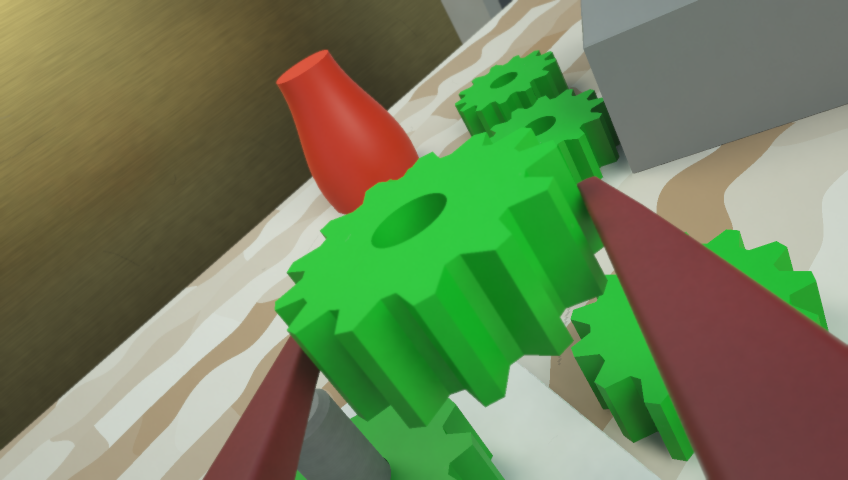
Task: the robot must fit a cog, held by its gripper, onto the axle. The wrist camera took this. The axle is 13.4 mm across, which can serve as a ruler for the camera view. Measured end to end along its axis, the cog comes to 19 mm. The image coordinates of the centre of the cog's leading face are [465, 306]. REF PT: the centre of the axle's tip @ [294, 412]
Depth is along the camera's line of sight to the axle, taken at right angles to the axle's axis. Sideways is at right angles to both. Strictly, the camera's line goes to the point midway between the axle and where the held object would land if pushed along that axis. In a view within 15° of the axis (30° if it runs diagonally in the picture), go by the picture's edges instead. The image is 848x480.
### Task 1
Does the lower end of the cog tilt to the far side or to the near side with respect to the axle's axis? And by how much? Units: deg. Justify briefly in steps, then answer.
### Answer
If it were straight, the cog would be seen about 55° from end-on
It's seen about 59° from end-on
Its top leans 59 - 55 = 4° to the far side, so its lower end points to the near side
Answer: 4° to the near side

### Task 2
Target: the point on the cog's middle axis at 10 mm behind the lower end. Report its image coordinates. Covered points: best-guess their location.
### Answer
[435, 261]

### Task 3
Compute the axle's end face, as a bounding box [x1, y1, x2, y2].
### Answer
[271, 389, 318, 436]

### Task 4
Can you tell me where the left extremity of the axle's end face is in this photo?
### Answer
[271, 431]

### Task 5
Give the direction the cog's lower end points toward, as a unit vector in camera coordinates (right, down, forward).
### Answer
[0.50, 0.76, 0.40]

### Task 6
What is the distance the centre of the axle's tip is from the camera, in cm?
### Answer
12.3 cm

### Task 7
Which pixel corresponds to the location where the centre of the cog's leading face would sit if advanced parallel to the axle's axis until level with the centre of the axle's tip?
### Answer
[481, 330]

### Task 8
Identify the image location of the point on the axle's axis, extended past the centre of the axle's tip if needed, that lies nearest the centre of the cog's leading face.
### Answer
[275, 391]

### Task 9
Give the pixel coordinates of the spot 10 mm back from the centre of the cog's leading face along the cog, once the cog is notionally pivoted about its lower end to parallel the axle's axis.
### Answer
[438, 262]
